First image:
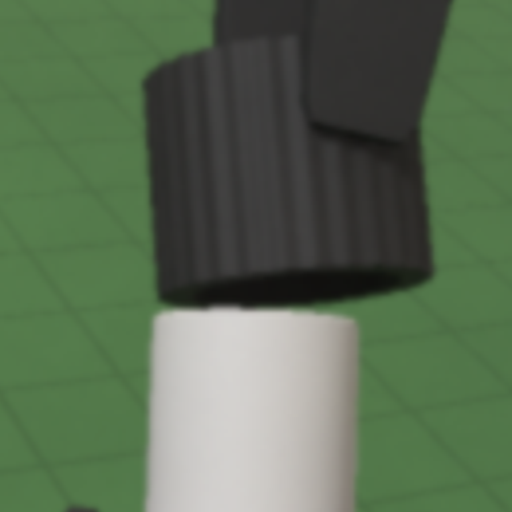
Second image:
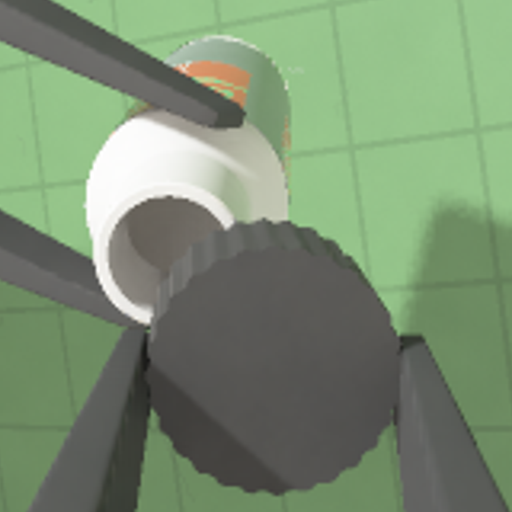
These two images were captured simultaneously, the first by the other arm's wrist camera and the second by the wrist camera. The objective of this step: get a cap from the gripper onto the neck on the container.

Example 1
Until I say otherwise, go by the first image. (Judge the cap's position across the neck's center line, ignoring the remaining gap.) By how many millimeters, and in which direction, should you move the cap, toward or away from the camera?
10.0 mm toward the camera
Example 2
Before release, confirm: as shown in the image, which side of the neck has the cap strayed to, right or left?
Right
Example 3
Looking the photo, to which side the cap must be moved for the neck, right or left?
Left
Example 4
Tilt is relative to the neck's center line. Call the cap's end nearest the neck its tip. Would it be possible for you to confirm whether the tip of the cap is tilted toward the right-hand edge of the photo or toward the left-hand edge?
It is tilted toward the right-hand edge.
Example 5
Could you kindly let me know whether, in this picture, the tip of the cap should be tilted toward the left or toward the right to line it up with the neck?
The tip should be tilted toward the left.
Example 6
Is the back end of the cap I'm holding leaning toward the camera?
No.
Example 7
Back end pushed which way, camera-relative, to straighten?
Toward the camera.
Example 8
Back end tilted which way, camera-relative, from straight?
Away from the camera.
